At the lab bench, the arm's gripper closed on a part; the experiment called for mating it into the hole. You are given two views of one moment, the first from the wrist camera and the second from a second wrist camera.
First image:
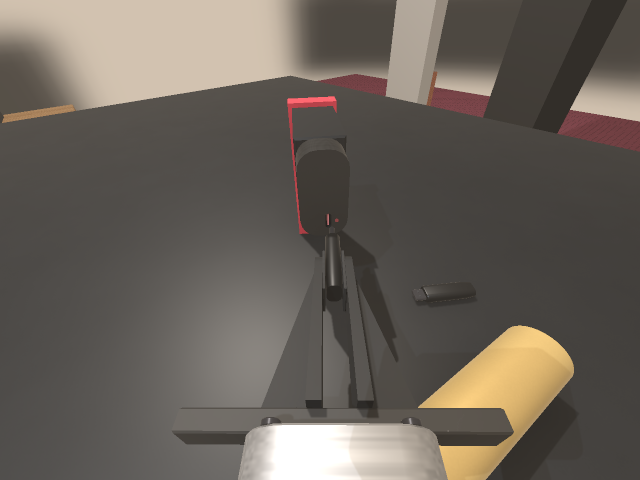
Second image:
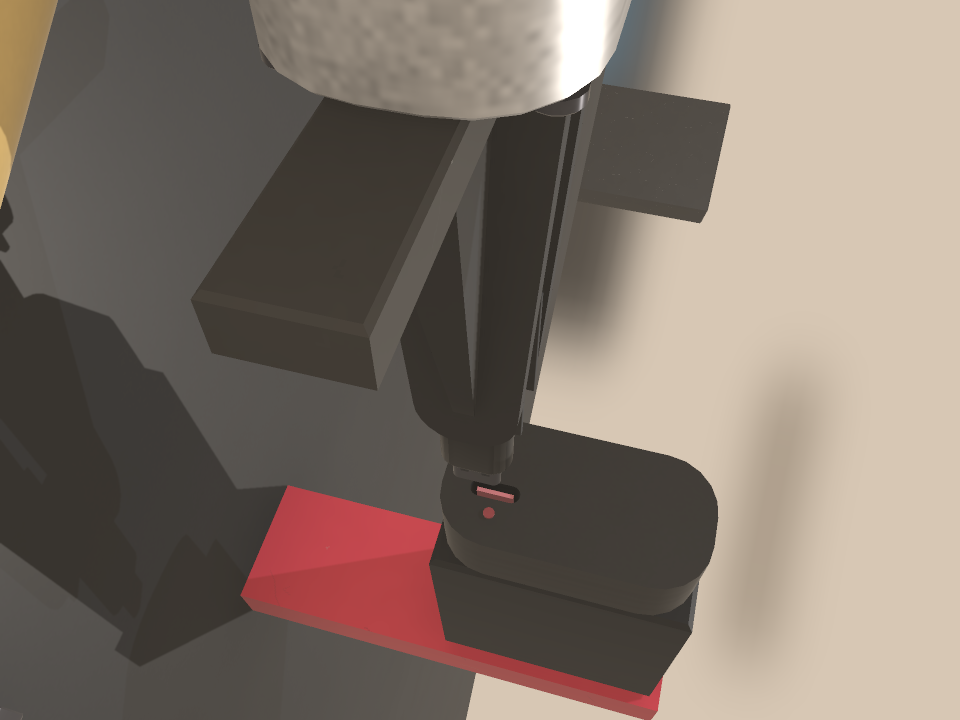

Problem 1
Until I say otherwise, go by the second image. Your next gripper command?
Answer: Tilt the part's back end 5 degrees nearer to the camera, pivoting on its tip. Move the part 3.0 mm to the right. Then slide it straight in.

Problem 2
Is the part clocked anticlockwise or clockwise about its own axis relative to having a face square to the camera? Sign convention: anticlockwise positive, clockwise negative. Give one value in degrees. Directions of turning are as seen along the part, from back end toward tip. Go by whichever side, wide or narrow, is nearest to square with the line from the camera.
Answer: -16

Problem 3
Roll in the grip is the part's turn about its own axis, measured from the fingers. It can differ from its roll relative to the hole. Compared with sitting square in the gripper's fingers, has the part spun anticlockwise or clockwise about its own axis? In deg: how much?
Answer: 0 degrees
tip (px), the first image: (331, 232)
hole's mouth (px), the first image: (328, 220)
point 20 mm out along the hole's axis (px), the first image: (333, 245)
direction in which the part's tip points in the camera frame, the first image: [0.01, -0.64, 0.76]
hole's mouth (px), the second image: (495, 490)
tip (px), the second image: (477, 475)
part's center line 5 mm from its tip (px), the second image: (477, 460)
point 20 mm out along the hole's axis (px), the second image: (494, 437)
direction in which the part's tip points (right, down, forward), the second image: [0.00, 0.62, 0.78]
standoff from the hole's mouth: 6.8 mm
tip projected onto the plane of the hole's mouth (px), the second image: (478, 492)
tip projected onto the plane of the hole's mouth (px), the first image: (330, 224)

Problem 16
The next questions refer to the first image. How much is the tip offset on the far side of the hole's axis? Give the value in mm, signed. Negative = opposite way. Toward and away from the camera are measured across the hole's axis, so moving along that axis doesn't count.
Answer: 3.0

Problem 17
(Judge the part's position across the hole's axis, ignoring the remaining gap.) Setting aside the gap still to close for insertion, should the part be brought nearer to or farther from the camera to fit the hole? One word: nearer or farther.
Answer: nearer
